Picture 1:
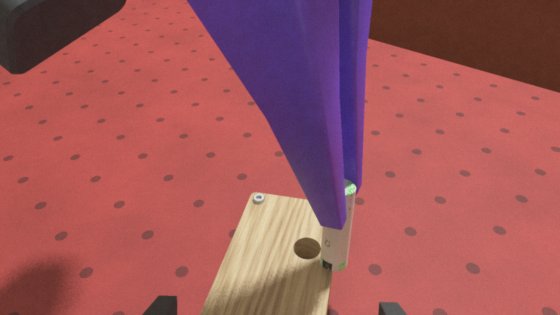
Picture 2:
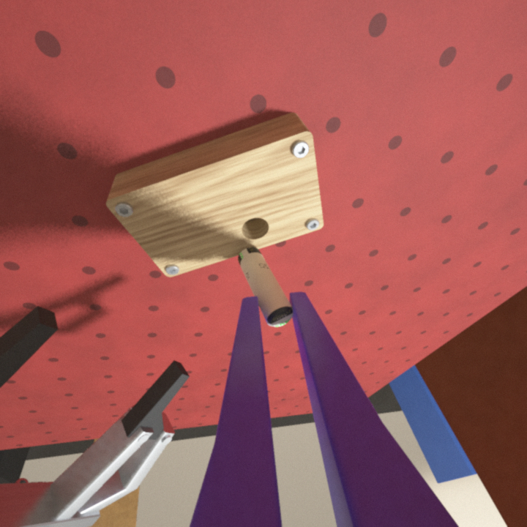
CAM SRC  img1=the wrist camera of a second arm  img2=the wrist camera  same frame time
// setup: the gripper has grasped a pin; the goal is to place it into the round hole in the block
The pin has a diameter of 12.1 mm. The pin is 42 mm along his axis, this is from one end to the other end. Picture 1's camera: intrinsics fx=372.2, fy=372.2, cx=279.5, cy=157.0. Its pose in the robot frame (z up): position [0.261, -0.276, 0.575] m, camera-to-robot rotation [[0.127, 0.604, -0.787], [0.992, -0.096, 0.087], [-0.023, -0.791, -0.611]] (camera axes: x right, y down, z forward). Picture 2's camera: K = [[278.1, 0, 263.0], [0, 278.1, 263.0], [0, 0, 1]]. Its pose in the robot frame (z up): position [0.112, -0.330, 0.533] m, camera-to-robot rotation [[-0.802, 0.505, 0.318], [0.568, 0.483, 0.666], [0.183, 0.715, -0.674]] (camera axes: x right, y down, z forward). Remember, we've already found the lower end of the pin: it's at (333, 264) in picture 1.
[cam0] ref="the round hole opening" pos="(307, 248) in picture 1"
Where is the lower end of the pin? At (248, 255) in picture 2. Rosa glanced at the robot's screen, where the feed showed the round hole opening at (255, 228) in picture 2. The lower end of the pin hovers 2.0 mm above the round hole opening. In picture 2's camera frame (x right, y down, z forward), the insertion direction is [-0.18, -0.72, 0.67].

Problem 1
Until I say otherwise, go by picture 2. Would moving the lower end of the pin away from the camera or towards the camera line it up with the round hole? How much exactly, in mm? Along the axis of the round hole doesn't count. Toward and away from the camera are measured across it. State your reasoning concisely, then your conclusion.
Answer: Picture 2: leading end at (248, 255), round hole at (255, 228)
Picture 1: leading end at (333, 264), round hole at (307, 248)
Let g be the gap along the axis, d the offset away from picture 2's camera, and s the offset to the right in picture 2
s ≈ -6.2 mm
In picture 2 it looks 11.9 mm out along the axis: 0.65 g + 0.76 d + 0.03 s = 11.9
In picture 1 it looks 12.0 mm across the axis (right is positive): 0.97 d + 0.26 s = 12.0
Solving: g = 2.2 mm, d = 14.0 mm
Final answer: 14.0 mm towards
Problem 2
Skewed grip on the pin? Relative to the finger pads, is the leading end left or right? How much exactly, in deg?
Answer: 16° left
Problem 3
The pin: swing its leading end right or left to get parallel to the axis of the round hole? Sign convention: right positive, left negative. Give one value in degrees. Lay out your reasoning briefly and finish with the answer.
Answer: Leading end at (248, 255)
30 mm back along its center line: (270, 298)
If it were straight, that would be at (258, 303)
The difference has a component of 13.0 px right
At about 2.31 px/mm, that's 13.0 / 2.31 = 5.6 mm
Its back end leans asin(5.6 / 30) = 11° that way, so its leading end points left
Final answer: +11
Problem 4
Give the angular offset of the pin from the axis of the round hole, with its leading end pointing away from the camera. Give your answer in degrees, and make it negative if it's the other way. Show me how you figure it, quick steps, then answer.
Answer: If it were straight, the pin would be seen about 45° from end-on
It's seen about 44° from end-on
Its back end leans 45 - 44 = 1° towards the camera, so its leading end points away from the camera
Final answer: +1
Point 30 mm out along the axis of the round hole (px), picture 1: (308, 203)
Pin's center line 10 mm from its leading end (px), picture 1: (335, 246)
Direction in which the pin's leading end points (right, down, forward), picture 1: [-0.01, 0.89, 0.45]
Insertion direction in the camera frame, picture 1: [0.02, 0.79, 0.61]
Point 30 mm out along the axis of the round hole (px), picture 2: (267, 276)
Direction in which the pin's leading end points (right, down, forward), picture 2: [-0.36, -0.64, 0.68]
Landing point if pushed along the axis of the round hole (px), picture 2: (247, 252)
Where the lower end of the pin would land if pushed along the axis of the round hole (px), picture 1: (333, 266)
